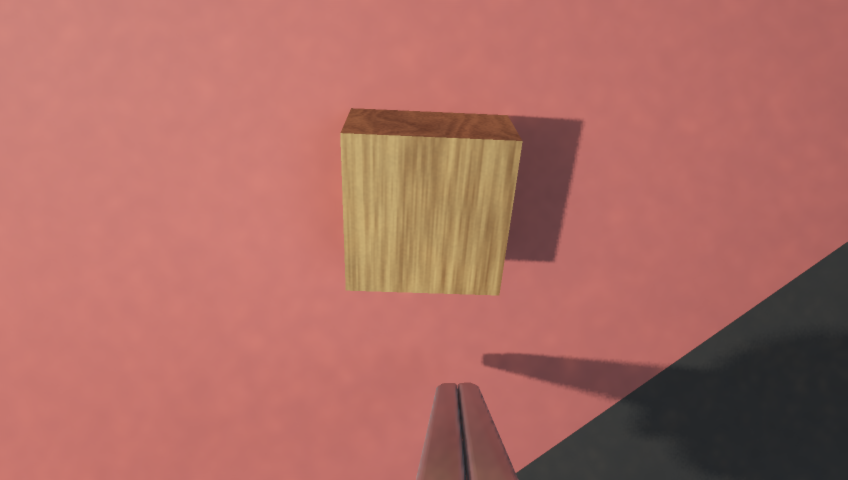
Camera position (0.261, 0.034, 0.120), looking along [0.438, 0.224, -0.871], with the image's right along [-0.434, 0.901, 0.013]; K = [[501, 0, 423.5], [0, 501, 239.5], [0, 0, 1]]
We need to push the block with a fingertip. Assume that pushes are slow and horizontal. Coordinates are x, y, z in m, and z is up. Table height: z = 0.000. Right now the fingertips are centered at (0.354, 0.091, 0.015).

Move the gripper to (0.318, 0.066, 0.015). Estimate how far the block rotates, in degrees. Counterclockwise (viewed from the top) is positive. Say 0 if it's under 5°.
0

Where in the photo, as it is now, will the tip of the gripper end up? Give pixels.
(435, 263)

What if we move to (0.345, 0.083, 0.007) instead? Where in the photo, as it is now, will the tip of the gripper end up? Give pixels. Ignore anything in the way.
(446, 339)
